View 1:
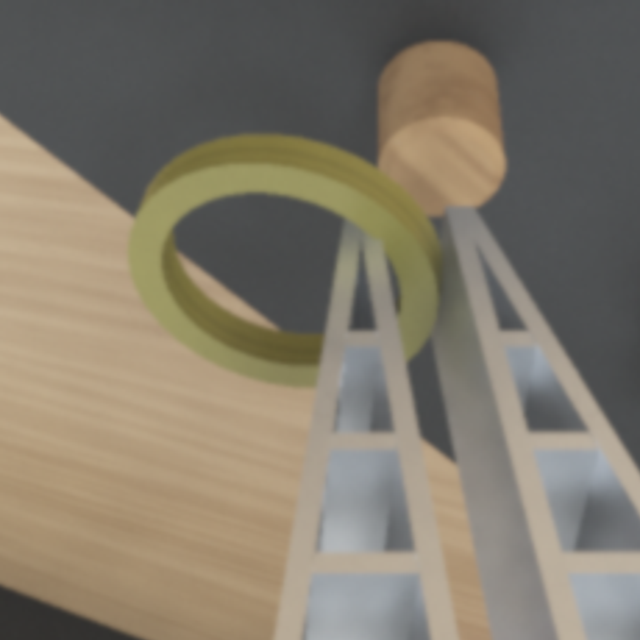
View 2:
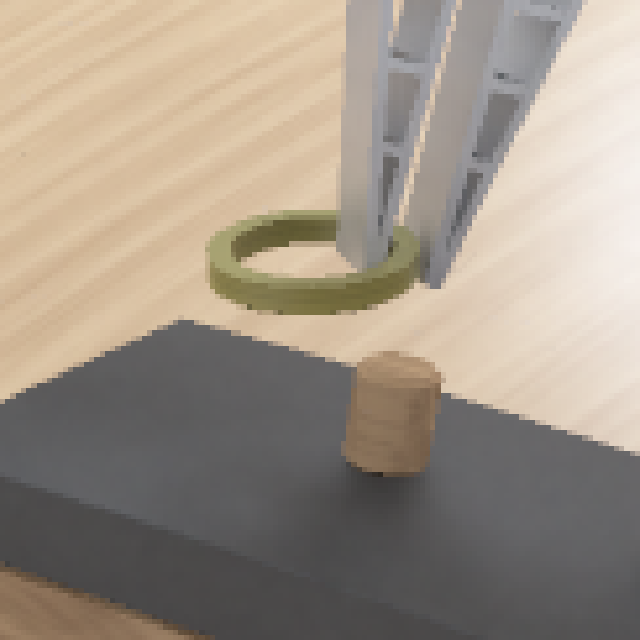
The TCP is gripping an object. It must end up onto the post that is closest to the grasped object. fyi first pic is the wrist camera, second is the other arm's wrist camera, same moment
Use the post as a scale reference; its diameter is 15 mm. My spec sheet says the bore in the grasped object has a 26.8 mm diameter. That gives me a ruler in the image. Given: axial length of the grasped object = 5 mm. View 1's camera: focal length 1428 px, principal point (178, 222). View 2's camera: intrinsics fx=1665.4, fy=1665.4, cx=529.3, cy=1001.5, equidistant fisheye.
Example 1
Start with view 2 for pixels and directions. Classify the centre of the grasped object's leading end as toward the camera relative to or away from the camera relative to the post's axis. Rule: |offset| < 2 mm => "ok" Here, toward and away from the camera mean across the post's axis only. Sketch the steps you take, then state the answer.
View 2: leading end at (313, 273), post at (400, 364)
View 1: leading end at (288, 252), post at (441, 175)
Let g be the gap along the axis, d the offset away from view 2's camera, and s the offset to the right in view 2
s ≈ -16.7 mm
In view 2 it looks 13.2 mm out along the axis: 0.94 g + 0.34 d + 0.01 s = 13.2
In view 1 it looks 7.6 mm out along the axis: 0.62 g - 0.7 d + 0.35 s = 7.6
Solving: g = 16.0 mm, d = -5.0 mm
Final answer: Toward
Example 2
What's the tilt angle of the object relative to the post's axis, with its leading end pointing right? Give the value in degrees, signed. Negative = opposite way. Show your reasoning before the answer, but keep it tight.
Leading end at (313, 273)
10 mm back along its center line: (312, 217)
If it were straight, that would be at (321, 215)
The difference has a component of 7.7 px left
At about 6.23 px/mm, that's 7.7 / 6.23 = 1.2 mm
Its rear end leans asin(1.2 / 10) = 7° that way, so its leading end points right
Final answer: +7
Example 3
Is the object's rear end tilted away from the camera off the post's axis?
No
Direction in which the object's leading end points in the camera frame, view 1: [0.26, -0.68, 0.69]
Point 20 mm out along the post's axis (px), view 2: (418, 255)
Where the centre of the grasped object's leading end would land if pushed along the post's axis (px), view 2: (300, 362)
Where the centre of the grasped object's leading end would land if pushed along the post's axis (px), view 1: (294, 164)
